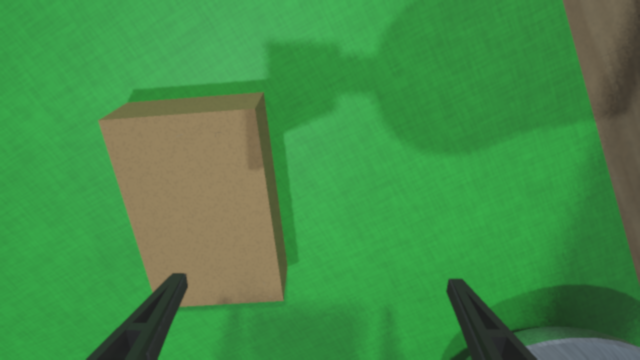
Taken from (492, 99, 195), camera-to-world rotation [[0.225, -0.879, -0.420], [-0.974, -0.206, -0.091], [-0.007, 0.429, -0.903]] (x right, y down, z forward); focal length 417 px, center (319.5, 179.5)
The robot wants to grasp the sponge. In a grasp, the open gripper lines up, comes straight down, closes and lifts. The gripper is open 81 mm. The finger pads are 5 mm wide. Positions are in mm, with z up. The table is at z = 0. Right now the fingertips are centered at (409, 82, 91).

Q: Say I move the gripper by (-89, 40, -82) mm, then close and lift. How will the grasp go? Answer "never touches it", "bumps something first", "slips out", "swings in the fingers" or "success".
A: never touches it

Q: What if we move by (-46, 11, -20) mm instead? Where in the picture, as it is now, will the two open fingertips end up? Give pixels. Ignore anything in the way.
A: (162, 331) and (365, 335)

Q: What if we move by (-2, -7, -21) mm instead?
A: (224, 250) and (449, 254)

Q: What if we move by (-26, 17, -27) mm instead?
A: (158, 279) and (365, 283)

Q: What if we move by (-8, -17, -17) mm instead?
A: (248, 275) and (472, 279)

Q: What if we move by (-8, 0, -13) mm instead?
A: (197, 274) and (429, 278)

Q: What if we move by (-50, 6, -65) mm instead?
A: (203, 272) and (365, 275)
